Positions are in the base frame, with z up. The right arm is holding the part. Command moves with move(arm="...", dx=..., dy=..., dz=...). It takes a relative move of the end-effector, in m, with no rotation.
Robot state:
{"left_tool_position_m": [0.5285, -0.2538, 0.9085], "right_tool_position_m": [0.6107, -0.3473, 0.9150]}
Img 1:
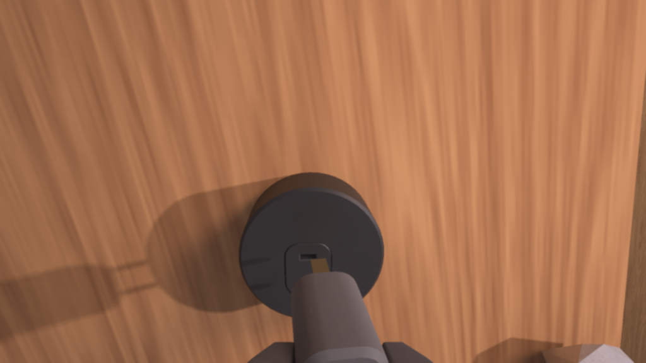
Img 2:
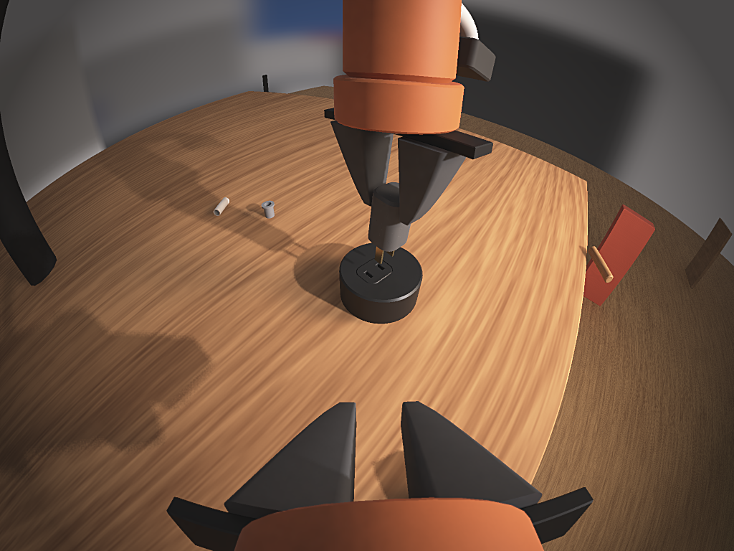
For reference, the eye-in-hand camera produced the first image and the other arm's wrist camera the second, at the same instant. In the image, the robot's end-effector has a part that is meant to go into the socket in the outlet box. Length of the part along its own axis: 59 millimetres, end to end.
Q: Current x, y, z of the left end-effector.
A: [0.5285, -0.2538, 0.9085]
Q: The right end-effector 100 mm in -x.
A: move(arm="right", dx=-0.1000, dy=0.0000, dz=0.0000)
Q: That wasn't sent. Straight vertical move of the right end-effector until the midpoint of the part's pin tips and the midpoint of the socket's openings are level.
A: move(arm="right", dx=0.0000, dy=0.0000, dz=-0.0127)
